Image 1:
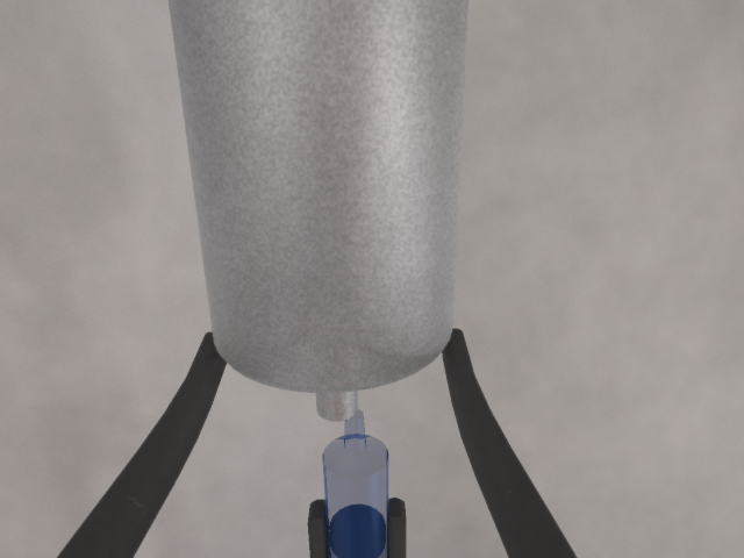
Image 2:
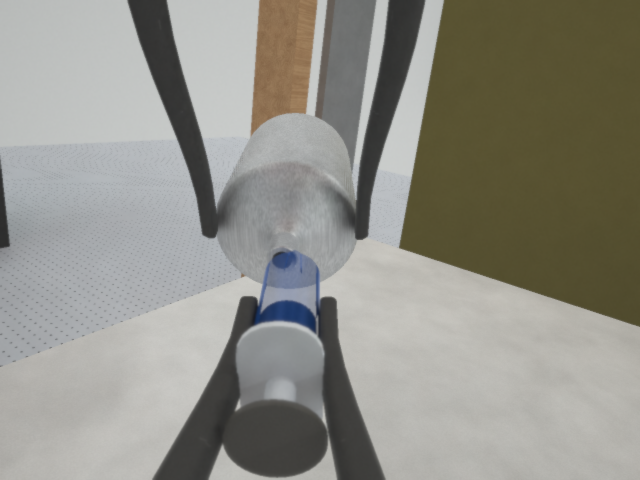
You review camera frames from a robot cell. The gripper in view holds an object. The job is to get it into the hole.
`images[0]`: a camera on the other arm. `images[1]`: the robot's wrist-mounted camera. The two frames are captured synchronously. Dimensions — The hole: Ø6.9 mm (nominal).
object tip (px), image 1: (354, 414)
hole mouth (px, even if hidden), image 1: (337, 409)
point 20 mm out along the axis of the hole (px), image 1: (340, 470)
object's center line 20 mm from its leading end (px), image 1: (356, 475)
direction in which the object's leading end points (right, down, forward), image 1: [-0.01, -0.93, -0.38]
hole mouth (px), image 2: (281, 260)
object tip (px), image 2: (294, 256)
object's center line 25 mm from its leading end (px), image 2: (290, 297)
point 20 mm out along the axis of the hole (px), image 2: (276, 292)
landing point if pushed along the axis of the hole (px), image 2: (294, 255)
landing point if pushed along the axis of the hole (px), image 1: (354, 413)
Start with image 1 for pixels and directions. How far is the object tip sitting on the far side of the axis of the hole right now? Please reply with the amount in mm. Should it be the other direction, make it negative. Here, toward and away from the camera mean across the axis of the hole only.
-2
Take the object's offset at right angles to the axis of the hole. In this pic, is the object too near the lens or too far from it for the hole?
Too near
